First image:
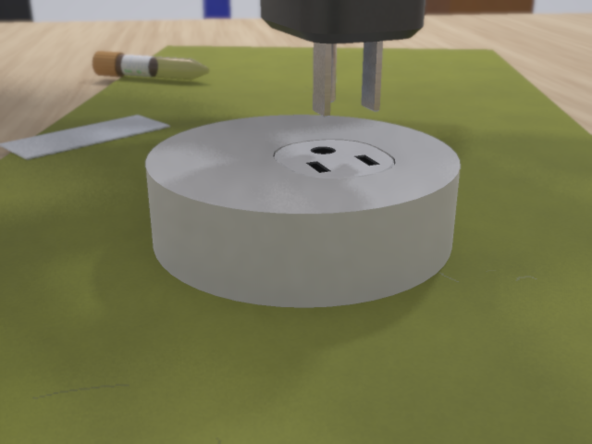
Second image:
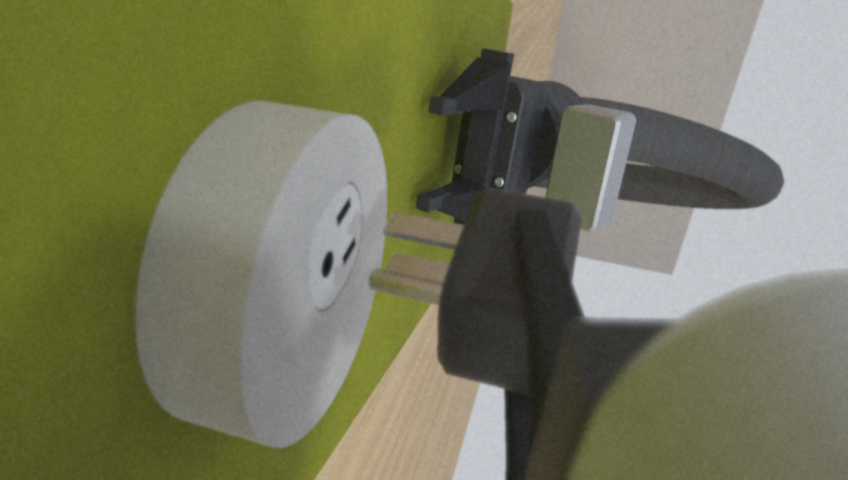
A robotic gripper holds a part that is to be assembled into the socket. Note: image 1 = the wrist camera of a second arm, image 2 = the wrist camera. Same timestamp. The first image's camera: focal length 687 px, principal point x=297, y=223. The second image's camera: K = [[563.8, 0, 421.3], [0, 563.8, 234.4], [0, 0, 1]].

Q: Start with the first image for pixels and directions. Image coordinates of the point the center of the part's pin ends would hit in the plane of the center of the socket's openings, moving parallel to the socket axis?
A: x=335, y=153
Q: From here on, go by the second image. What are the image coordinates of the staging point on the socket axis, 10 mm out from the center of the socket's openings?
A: x=379, y=255
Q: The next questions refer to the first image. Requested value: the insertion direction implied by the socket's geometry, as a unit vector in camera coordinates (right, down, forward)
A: [0.00, 0.92, 0.40]
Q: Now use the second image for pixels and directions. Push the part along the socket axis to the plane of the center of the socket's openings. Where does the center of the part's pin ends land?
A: x=332, y=249
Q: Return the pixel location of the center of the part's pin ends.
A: x=381, y=259
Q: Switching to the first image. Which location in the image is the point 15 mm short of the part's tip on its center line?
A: x=337, y=42
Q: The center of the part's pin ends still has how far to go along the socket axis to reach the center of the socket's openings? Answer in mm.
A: 12 mm
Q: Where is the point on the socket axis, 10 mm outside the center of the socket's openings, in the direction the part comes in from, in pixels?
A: x=334, y=116
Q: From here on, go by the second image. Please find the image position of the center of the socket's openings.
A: x=338, y=246
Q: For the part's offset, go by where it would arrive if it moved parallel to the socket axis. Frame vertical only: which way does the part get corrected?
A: Toward the top
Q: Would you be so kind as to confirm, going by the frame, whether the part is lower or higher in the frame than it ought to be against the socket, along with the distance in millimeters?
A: Lower, 1 mm
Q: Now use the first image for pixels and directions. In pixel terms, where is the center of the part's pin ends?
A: x=336, y=106
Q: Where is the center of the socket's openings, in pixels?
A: x=333, y=157
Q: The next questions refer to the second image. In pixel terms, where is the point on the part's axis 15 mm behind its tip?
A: x=447, y=273
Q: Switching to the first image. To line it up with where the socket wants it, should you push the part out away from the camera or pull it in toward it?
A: Pull in
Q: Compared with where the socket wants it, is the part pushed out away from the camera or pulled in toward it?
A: Pushed out
